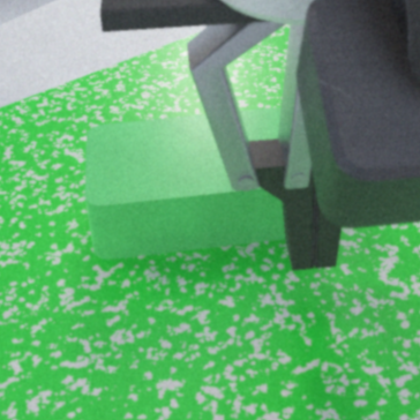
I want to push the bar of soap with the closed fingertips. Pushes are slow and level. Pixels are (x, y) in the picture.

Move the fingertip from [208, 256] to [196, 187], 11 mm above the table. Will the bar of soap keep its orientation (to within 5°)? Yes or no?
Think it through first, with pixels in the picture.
In the picture, it goes mostly up.
The center of mass is at [198, 178].
The push's line passes through the center of mass.
Pushing up, through the center of mass, slides it with almost no turn.
Answer: Yes
